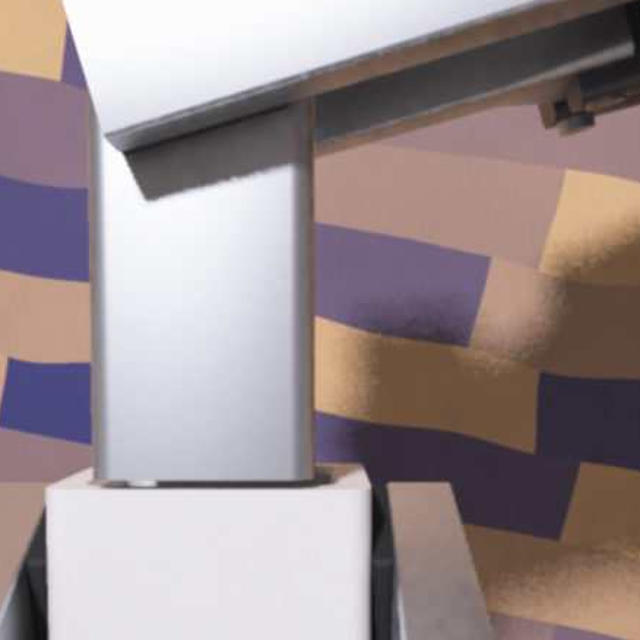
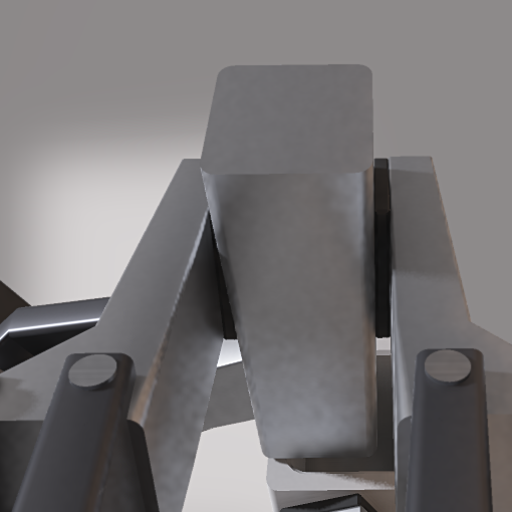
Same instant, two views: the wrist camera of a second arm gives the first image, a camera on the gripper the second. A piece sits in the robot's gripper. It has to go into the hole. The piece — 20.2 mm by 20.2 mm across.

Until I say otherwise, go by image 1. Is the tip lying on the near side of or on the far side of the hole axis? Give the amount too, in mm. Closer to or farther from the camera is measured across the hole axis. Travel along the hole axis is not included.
6.1 mm to the near side

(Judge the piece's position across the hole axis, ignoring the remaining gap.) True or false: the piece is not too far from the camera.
True
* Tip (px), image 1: (211,470)
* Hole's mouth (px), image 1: (220,475)
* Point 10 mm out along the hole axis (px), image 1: (219,377)
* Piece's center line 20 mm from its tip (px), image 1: (209,265)
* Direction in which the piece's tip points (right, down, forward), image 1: [0.00, 1.00, 0.08]
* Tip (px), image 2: (321,404)
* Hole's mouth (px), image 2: (354,408)
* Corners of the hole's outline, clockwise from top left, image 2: (295,354), (415,352), (421,468), (287,470)
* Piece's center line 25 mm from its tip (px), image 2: (312,324)
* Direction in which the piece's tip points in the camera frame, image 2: [0.00, 0.72, 0.69]
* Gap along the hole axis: 1.0 mm
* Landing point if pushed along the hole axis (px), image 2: (321,407)
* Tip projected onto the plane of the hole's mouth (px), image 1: (211,480)
